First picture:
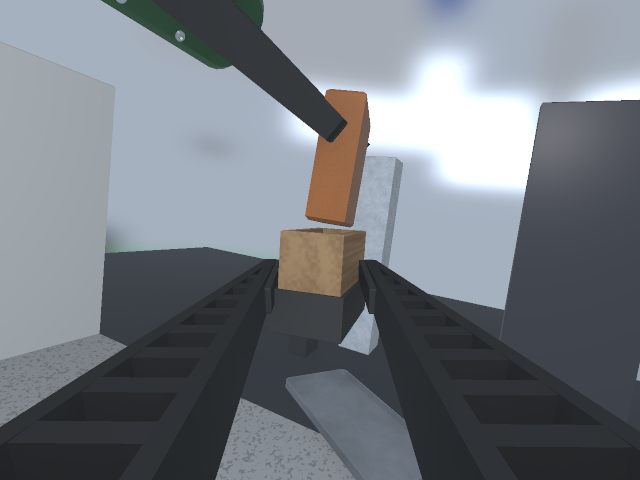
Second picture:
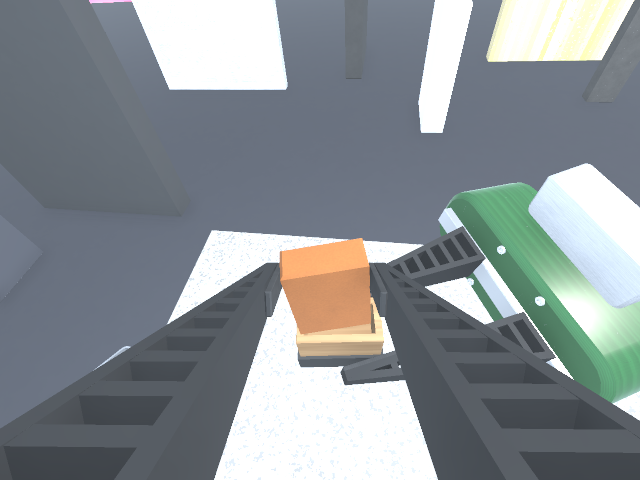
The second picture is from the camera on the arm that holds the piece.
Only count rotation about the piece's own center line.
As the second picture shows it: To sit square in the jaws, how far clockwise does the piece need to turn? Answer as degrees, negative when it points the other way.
7
